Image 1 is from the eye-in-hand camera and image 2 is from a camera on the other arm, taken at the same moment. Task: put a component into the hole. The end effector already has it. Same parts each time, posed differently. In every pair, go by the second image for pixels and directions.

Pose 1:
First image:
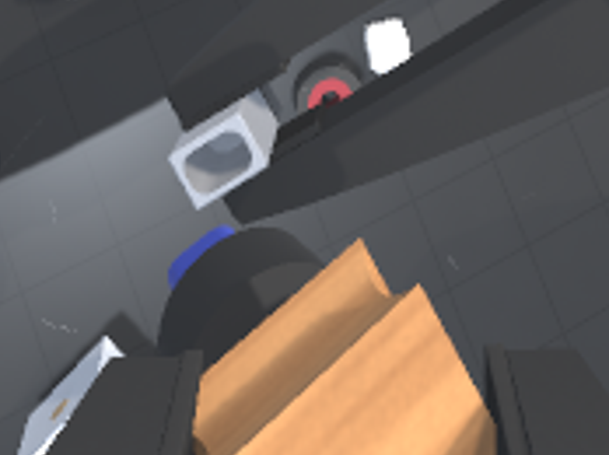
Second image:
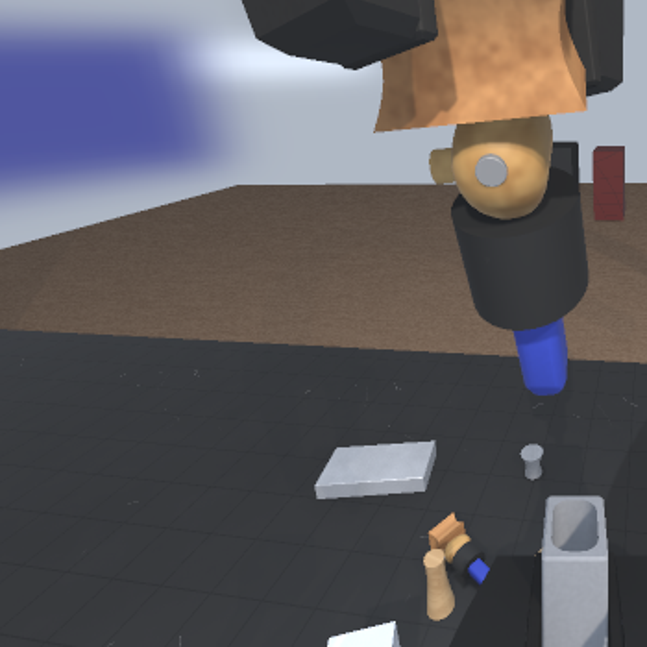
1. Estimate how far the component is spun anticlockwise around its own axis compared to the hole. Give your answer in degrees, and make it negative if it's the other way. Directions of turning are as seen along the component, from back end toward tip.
-2
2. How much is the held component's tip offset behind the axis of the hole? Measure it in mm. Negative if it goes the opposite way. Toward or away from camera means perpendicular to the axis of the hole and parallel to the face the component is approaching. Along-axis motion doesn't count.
0
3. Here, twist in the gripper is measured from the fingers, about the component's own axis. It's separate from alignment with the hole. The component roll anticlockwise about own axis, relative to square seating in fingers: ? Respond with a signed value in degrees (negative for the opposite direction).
31
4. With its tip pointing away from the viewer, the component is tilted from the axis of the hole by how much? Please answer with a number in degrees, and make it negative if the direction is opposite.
24
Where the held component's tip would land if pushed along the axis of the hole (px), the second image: (548, 523)

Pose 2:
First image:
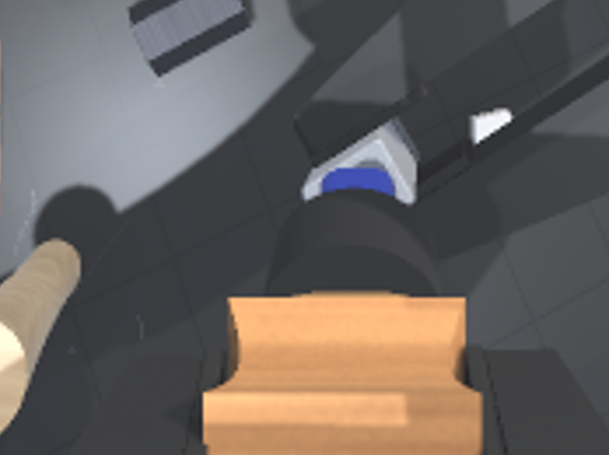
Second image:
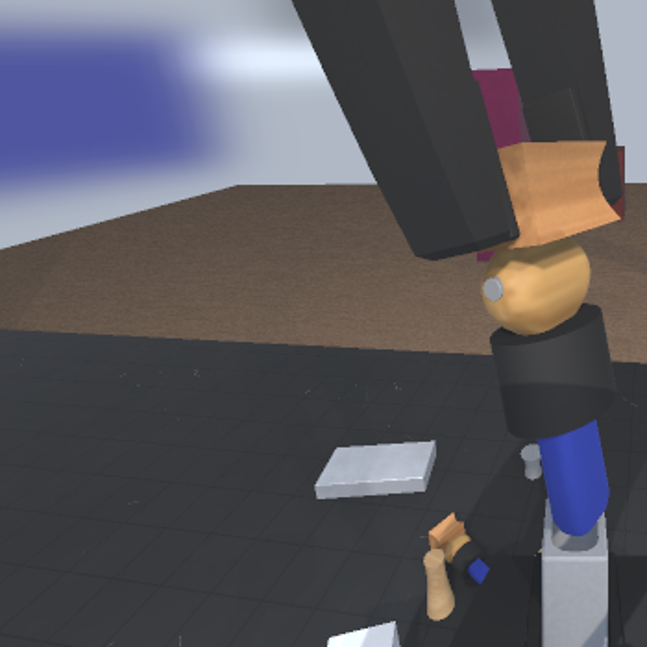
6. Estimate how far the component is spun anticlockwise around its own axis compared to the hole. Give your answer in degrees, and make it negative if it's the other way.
-32
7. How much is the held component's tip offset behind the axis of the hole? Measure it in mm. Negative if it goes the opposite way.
-1
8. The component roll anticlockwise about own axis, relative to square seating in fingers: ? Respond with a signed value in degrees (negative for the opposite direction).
0
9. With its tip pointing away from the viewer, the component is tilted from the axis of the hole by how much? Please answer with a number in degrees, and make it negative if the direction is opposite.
-2
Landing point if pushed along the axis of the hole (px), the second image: (583, 529)

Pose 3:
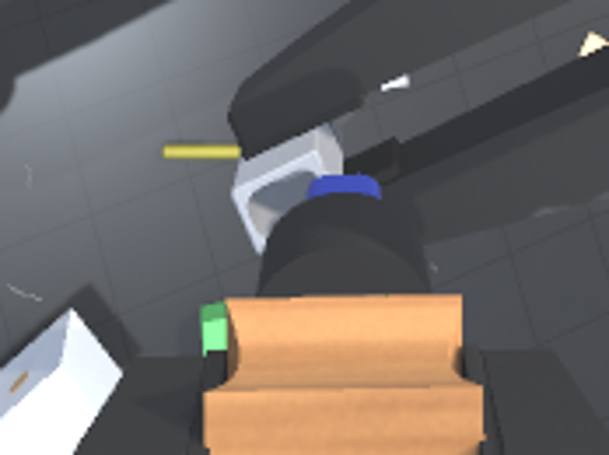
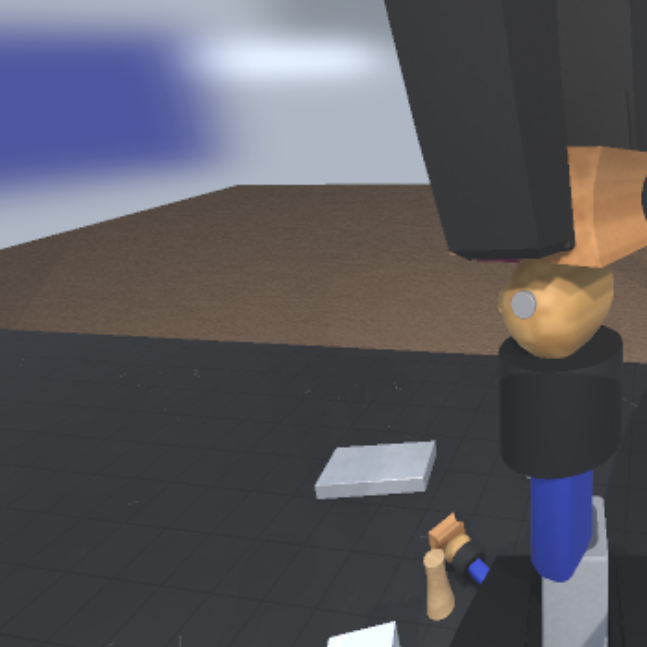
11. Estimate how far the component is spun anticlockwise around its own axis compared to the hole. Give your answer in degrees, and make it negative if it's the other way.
-25
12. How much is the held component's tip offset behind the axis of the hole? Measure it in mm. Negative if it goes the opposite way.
-8
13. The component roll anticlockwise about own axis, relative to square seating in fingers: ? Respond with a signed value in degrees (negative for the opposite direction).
0
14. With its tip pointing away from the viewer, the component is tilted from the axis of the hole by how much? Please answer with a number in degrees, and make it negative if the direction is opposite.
0
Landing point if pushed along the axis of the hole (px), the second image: (562, 565)
